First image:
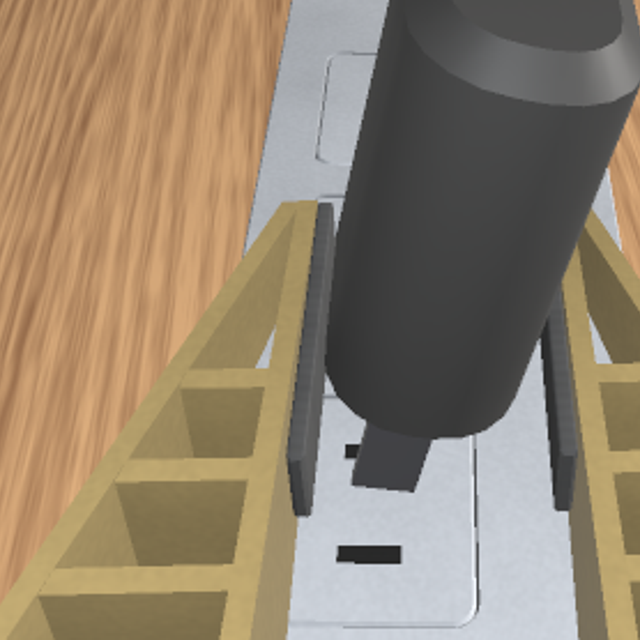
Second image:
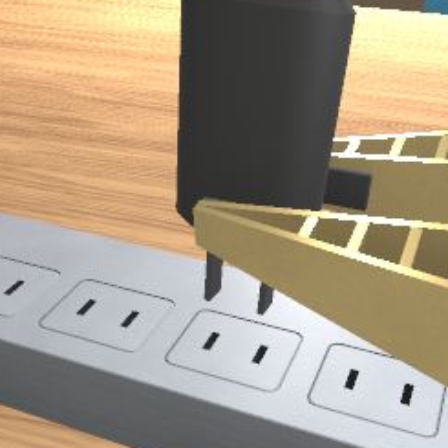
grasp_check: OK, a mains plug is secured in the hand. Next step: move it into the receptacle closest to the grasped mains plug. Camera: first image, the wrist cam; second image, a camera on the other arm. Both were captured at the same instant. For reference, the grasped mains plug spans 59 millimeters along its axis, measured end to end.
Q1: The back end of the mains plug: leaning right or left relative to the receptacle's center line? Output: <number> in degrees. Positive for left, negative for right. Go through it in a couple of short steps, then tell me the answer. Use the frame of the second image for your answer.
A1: Lower end at (238, 302)
50 mm back along its center line: (263, 48)
If it were straight, that would be at (243, 55)
The difference has a component of 20.3 px right
At about 5.86 px/mm, that's 20.3 / 5.86 = 3.5 mm
Its back end leans asin(3.5 / 50) = 4° that way, so its lower end points left
Answer: -4
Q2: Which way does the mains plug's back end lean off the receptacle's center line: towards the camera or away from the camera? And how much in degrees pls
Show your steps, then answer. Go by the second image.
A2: If it were straight, the mains plug would be seen about 54° from end-on
It's seen about 62° from end-on
Its back end leans 62 - 54 = 8° away from the camera, so its lower end points towards the camera
Answer: 8 deg away
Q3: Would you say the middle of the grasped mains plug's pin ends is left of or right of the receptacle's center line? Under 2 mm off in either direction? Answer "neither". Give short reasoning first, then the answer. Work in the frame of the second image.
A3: Lower end at (238, 302), receptacle at (235, 347)
Gap along the axis ≈ 12.6 mm
Pushed straight in, it lands at (237, 345)
Its miss has a component of 1.7 px right
Scale that way ≈ 4.13 px/mm
Offset = 1.7 / 4.13 = 0.4 mm
Answer: neither
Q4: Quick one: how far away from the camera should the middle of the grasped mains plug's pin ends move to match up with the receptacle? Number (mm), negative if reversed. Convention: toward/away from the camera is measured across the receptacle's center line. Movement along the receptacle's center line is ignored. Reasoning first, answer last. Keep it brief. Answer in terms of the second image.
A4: The second image: lower end at (238, 302), receptacle at (235, 347)
The first image: lower end at (385, 430), receptacle at (372, 501)
Let g be the gap along the axis, d the offset away from the second image's camera, and s the offset to the right in the second image
s ≈ 0.4 mm
In the second image it looks 10.2 mm out along the axis: 0.76 g + 0.65 d = 10.2
In the first image it looks 1.0 mm across the axis (right is positive): 0.94 d + 0.34 s = 1.0
Solving: g = 12.6 mm, d = 0.9 mm
Answer: -0.9
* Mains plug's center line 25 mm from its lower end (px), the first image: (435, 265)
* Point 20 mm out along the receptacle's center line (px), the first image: (376, 383)
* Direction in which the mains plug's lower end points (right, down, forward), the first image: [-0.24, 0.77, 0.59]
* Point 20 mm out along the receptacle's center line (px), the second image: (236, 277)
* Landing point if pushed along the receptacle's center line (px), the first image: (382, 502)
